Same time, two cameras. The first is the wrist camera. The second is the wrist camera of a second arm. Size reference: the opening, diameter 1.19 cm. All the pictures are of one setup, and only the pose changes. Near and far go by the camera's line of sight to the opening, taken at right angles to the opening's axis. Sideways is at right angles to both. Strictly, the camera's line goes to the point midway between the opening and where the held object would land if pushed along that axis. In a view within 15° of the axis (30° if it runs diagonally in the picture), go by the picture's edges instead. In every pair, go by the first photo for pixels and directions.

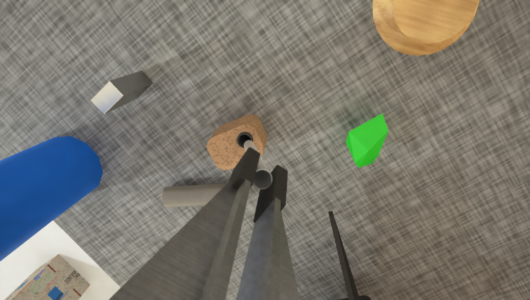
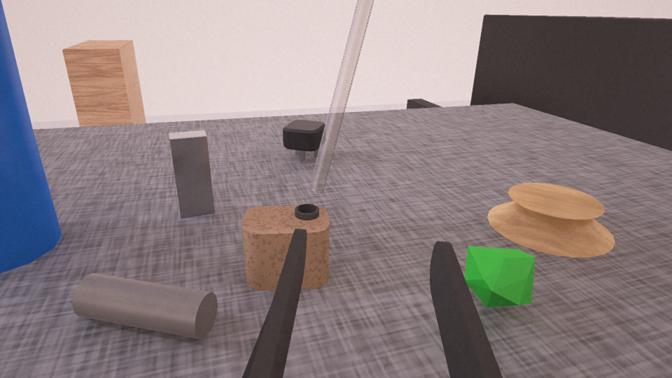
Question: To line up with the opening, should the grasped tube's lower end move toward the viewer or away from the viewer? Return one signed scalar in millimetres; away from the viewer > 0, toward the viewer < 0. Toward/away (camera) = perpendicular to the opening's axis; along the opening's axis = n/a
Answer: +2.6
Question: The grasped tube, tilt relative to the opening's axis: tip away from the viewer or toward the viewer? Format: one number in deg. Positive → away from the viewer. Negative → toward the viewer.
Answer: +17
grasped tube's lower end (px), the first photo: [248, 145]
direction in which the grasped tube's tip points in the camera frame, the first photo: [-0.08, -0.10, 0.99]

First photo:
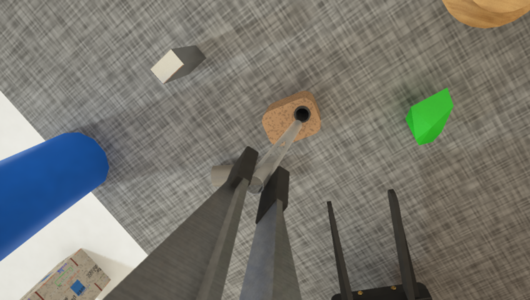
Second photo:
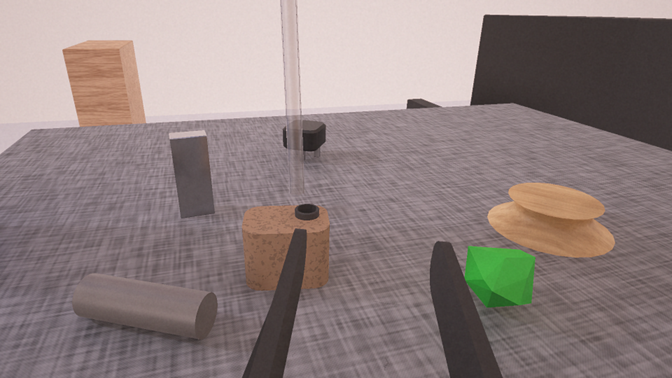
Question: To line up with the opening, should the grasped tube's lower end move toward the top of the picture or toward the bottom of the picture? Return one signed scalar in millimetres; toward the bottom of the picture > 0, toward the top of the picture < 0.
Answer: -6.1
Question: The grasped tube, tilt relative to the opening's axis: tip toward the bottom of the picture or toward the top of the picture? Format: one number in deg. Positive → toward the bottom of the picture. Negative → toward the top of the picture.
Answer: +6
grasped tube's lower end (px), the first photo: [297, 125]
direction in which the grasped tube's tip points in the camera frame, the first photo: [0.20, -0.23, 0.95]
